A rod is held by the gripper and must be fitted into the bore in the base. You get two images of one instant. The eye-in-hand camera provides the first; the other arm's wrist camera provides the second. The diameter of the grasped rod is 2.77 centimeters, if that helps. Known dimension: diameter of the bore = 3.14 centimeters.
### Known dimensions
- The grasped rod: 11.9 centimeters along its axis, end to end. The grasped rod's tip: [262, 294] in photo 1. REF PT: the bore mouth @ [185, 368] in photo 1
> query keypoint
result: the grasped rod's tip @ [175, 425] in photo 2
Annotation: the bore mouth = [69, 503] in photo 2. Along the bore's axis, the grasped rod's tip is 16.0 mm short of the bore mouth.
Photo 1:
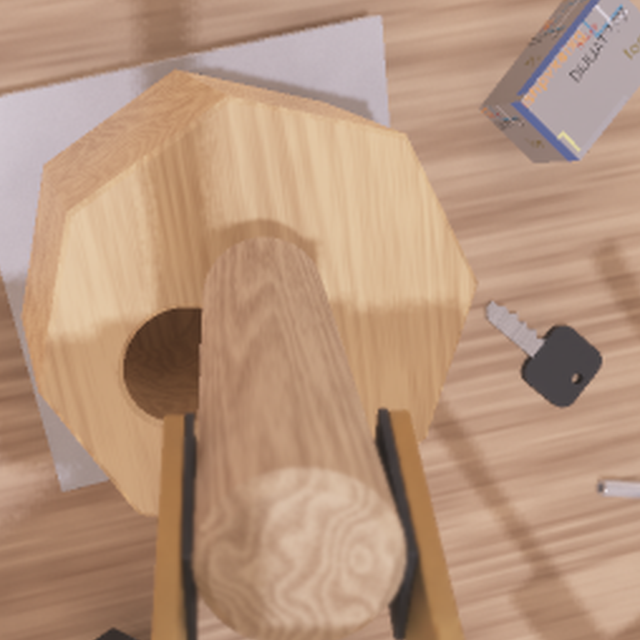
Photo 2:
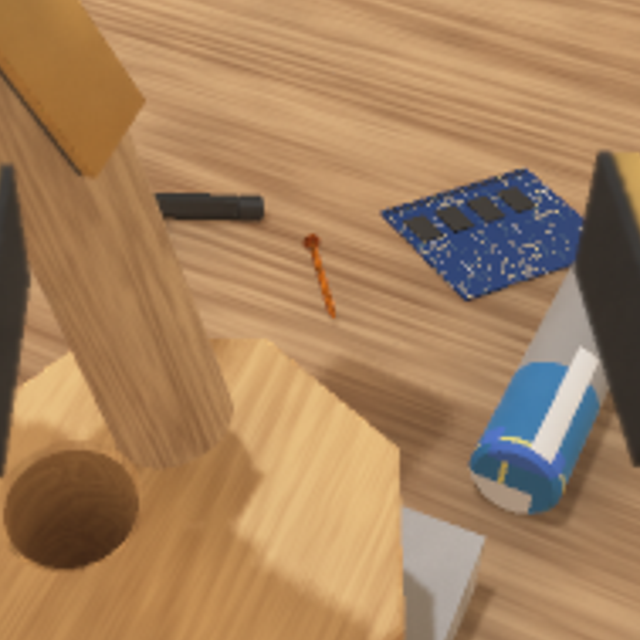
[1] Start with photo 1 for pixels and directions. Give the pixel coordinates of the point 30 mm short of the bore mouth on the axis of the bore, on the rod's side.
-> [213, 415]
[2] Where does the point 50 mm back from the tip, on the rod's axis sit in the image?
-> [273, 373]
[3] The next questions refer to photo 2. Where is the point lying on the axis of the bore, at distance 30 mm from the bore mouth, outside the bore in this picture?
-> [48, 432]
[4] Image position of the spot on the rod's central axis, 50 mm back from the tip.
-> [106, 264]
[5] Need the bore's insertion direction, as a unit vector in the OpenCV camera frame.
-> [0.08, 0.64, 0.77]
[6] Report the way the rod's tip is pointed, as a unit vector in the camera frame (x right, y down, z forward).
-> [0.27, 0.71, 0.64]
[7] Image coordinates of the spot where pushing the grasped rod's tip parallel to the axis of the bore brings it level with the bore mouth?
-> [181, 462]
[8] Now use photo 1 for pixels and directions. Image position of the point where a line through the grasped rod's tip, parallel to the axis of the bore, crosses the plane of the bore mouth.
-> [244, 275]
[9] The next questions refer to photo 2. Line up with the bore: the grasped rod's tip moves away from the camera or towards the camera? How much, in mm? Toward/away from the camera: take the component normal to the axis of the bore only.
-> Towards, 3.8 mm
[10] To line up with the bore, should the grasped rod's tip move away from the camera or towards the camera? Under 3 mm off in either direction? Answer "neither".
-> Towards
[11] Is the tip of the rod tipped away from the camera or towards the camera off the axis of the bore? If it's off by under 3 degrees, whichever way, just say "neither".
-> Towards
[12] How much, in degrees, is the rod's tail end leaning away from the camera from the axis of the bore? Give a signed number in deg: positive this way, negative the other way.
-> 10.3
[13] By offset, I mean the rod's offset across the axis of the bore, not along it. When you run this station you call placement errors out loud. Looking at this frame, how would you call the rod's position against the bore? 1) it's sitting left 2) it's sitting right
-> 2
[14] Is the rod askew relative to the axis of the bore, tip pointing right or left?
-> Right
